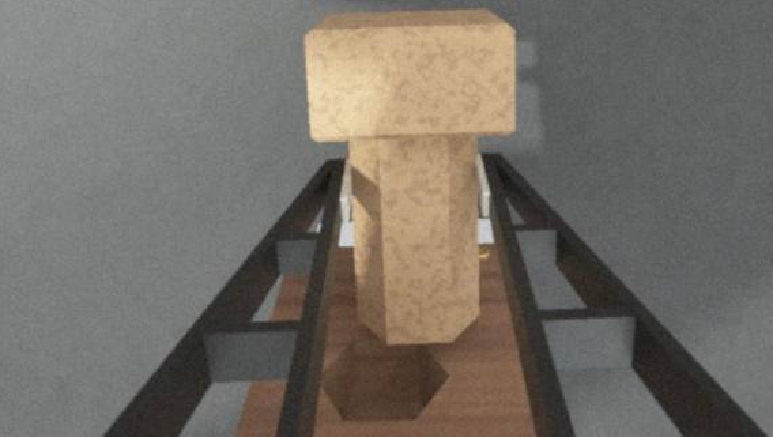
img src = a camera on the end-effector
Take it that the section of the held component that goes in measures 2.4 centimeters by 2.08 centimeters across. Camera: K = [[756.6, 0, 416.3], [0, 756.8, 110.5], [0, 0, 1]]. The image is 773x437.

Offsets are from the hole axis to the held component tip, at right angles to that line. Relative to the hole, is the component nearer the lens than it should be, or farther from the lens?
Farther

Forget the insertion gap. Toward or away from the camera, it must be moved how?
Toward the camera

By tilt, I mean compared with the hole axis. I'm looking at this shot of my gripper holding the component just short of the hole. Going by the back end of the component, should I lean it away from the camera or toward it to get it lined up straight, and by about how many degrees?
Toward the camera, 9°

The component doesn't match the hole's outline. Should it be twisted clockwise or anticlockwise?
clockwise

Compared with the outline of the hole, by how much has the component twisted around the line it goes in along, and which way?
Anticlockwise, 2°.

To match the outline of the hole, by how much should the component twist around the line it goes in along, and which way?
Clockwise, 2°.

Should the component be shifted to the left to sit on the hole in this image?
Yes

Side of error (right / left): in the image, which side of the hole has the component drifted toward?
Right

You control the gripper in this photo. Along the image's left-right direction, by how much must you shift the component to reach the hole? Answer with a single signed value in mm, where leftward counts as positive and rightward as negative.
+7.3 mm
